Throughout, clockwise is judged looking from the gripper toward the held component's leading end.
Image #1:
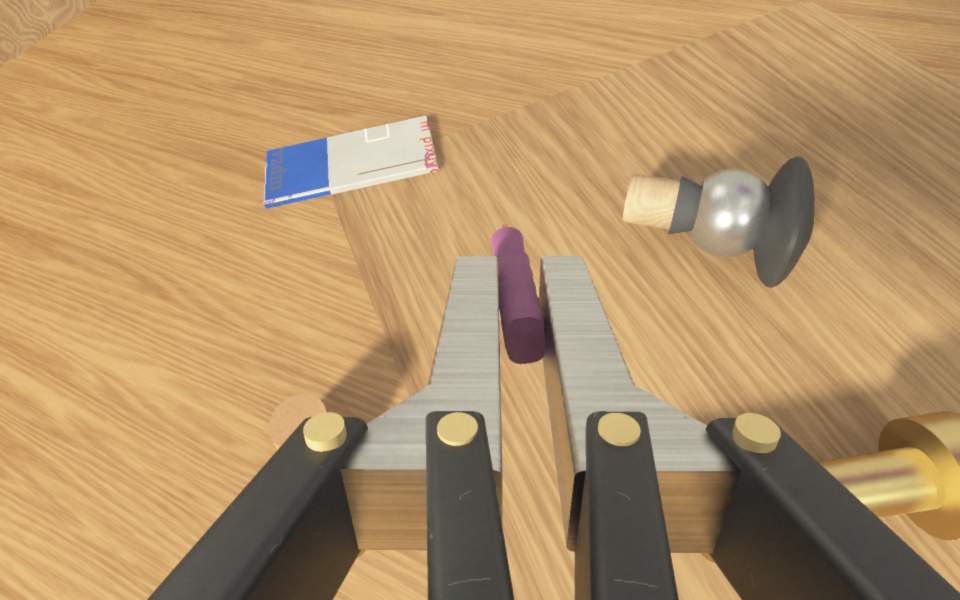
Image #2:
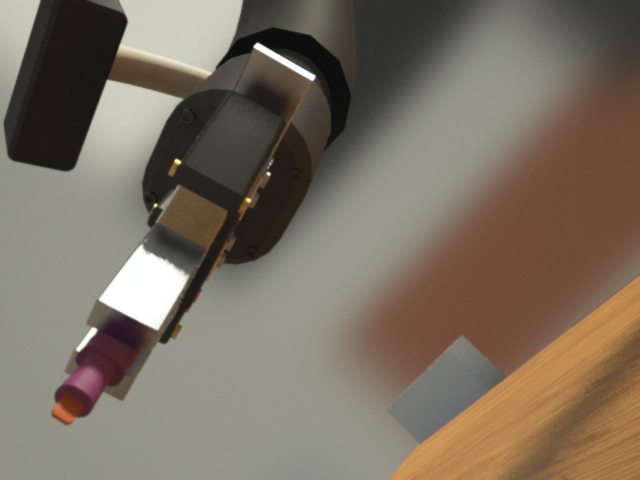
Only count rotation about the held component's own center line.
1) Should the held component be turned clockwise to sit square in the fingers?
yes

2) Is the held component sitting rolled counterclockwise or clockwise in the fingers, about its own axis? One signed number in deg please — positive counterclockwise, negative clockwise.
8

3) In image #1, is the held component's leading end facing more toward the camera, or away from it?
away

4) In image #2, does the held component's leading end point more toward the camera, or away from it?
toward
